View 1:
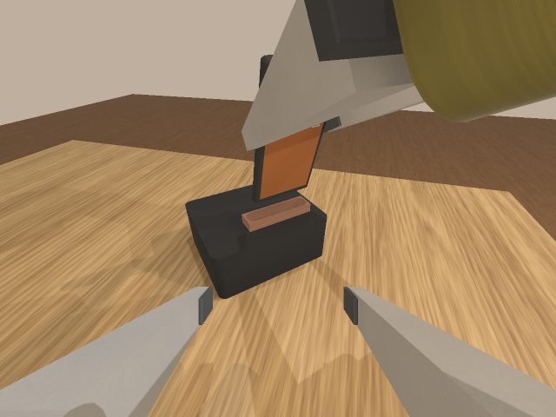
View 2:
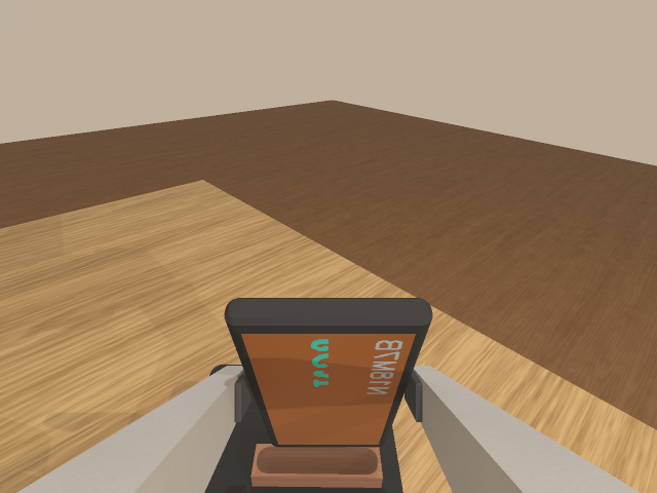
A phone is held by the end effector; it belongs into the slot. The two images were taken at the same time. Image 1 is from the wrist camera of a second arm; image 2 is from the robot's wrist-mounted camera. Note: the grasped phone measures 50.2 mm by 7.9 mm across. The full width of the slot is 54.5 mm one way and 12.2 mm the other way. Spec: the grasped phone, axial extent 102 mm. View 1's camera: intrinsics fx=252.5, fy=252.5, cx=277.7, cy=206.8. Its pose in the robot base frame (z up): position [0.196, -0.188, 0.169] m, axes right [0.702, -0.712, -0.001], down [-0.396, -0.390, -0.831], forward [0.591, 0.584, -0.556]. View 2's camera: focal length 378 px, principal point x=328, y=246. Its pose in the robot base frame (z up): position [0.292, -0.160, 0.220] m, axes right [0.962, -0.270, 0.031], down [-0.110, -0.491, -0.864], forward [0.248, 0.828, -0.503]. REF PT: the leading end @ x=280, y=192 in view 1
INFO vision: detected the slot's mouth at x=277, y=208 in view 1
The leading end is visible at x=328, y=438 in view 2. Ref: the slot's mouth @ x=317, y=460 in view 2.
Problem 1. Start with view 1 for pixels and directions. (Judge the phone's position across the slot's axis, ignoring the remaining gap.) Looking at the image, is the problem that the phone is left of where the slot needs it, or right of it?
It's right of it.

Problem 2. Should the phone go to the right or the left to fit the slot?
It should go to the left.

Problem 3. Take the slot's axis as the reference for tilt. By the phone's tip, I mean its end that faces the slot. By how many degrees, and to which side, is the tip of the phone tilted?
7° to the left

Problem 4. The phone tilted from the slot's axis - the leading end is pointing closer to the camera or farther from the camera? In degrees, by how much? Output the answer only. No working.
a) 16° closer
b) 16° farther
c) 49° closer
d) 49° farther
b

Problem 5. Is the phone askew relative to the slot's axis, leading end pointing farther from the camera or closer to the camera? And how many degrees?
Farther, 16°

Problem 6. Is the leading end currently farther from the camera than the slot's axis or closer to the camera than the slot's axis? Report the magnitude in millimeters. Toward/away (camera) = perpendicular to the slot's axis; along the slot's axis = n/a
Farther, 4.1 mm

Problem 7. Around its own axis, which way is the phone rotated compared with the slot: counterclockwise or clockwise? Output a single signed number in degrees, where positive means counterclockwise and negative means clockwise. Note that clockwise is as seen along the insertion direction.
0

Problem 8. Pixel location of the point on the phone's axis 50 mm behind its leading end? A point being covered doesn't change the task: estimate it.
x=290, y=141

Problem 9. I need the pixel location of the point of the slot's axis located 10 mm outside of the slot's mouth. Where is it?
x=277, y=198

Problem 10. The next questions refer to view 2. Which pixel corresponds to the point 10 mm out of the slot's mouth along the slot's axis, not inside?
x=317, y=446

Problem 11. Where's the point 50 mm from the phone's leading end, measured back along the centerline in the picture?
x=328, y=393

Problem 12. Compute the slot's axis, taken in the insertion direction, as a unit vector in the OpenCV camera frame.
[-0.03, 0.86, 0.50]

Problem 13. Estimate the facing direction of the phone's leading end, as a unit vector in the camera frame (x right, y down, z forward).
[0.00, 0.68, 0.74]

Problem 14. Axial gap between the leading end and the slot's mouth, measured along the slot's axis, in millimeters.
13.1 mm

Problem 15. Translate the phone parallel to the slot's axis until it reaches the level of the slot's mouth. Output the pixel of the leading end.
x=327, y=455

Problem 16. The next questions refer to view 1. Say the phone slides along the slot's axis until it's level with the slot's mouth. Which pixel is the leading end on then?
x=280, y=206

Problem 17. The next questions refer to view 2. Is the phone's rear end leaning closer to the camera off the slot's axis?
Yes

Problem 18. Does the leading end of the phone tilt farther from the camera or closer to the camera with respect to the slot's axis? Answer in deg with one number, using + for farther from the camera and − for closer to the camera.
17

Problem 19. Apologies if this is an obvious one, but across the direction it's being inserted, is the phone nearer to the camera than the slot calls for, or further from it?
further

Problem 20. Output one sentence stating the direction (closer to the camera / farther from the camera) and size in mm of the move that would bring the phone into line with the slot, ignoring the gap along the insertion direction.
Move it 2.3 mm closer to the camera.
